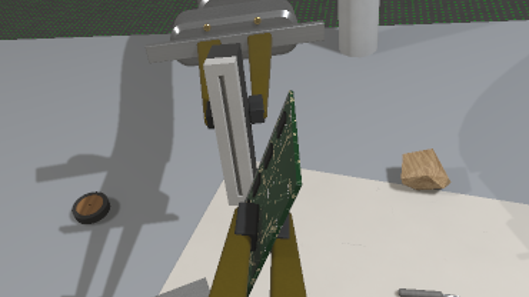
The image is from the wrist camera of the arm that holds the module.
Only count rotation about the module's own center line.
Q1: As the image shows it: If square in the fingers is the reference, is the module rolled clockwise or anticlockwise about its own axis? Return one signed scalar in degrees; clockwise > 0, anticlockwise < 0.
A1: 14

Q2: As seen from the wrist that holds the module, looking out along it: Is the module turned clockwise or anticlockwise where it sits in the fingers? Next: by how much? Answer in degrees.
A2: Clockwise, 14 degrees

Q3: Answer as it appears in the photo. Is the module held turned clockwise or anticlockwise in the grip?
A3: Clockwise

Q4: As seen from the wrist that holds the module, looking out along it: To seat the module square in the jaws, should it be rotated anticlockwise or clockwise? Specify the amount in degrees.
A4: Anticlockwise, 14 degrees
